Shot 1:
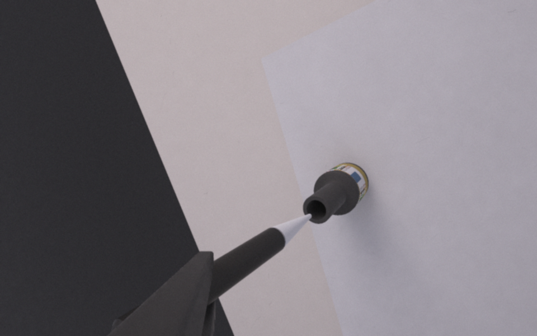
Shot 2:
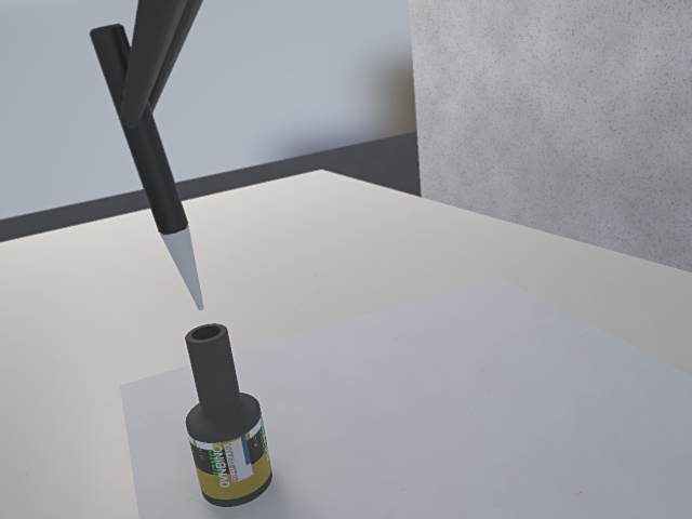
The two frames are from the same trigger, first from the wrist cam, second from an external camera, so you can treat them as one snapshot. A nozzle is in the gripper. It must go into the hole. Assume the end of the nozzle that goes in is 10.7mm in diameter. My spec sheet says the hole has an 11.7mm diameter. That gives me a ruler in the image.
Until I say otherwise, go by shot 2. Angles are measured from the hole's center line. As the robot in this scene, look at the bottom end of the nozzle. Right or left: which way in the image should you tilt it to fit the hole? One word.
left
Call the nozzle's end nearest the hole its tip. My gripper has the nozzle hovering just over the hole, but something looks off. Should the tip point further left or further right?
Further left.
